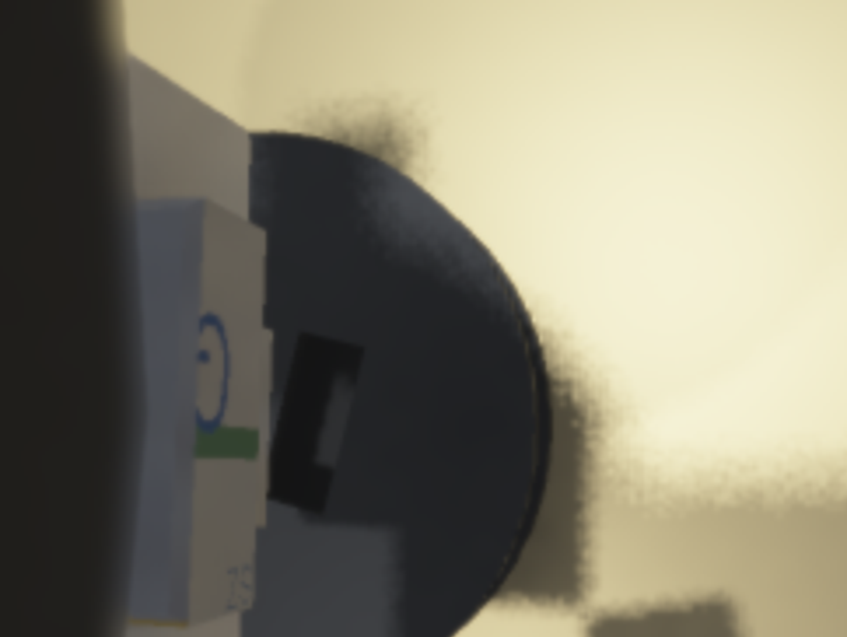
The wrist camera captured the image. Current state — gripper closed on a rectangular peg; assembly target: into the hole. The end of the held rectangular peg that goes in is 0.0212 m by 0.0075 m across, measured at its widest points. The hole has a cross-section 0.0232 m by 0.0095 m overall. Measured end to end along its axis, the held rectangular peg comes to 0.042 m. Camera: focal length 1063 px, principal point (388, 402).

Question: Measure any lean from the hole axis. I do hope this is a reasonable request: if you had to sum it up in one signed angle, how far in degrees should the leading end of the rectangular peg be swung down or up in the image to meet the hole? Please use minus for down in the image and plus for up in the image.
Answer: +2°

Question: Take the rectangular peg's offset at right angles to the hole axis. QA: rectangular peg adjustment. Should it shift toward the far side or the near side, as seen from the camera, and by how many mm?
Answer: Far side, 1.2 mm

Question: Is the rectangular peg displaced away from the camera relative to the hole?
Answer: No

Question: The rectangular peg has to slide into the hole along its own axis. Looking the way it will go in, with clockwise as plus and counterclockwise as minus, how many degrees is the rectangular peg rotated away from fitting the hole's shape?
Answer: -14°

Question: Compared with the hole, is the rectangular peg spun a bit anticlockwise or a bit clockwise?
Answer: anticlockwise

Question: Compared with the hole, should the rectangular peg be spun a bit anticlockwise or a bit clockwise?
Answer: clockwise
